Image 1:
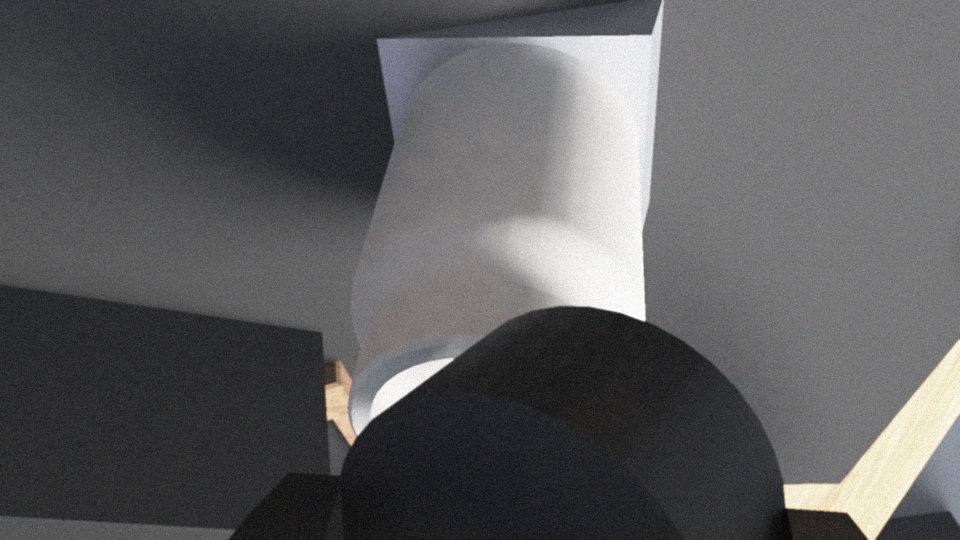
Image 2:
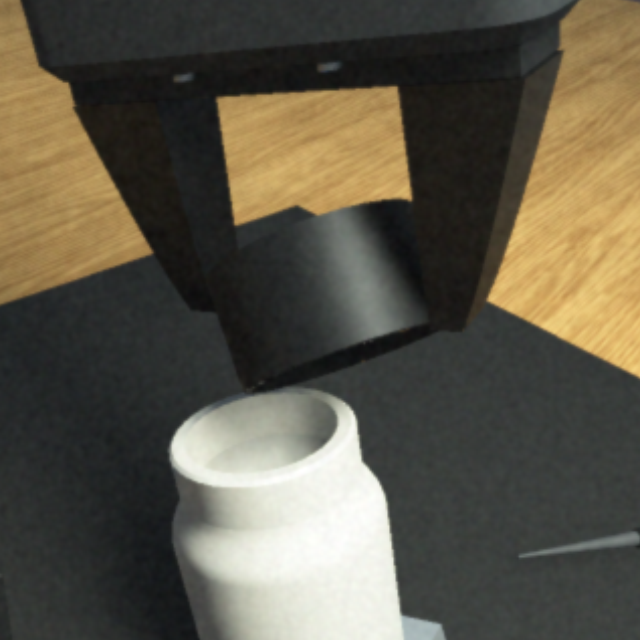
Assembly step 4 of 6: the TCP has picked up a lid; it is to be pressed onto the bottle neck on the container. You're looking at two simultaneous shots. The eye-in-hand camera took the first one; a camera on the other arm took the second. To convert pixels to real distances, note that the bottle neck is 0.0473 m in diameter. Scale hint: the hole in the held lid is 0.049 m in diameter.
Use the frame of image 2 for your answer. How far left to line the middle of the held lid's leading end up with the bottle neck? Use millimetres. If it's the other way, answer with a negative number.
23.9

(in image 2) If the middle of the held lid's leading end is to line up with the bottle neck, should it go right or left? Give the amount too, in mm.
23.9 mm left

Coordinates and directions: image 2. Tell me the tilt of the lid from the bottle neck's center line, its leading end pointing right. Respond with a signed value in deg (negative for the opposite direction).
9.1

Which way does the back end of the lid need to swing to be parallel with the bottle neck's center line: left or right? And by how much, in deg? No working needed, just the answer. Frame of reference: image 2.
9.1° right

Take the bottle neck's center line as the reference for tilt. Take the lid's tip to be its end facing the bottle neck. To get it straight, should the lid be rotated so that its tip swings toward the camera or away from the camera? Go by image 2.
Away from the camera

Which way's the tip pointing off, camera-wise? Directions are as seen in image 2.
Toward the camera.
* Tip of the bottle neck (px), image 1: [481, 431]
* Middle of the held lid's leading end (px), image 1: [602, 473]
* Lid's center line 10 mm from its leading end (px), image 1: [572, 509]
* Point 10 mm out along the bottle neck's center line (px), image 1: [475, 481]
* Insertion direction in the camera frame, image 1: [0.10, -0.69, 0.72]
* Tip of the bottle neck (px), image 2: [261, 430]
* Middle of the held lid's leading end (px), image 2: [348, 358]
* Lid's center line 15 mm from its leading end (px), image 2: [328, 299]
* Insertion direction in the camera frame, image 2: [0.16, 0.84, 0.52]
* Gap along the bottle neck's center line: 15.5 mm
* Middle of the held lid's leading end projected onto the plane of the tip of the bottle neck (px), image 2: [356, 414]
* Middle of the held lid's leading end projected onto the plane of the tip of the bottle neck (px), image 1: [602, 390]

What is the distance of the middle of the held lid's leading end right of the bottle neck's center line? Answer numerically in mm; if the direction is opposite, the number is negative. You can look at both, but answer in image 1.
19.5

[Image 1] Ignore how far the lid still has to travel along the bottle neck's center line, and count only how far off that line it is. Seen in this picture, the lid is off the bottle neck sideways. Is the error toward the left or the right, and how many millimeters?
Toward the right, 19.5 mm
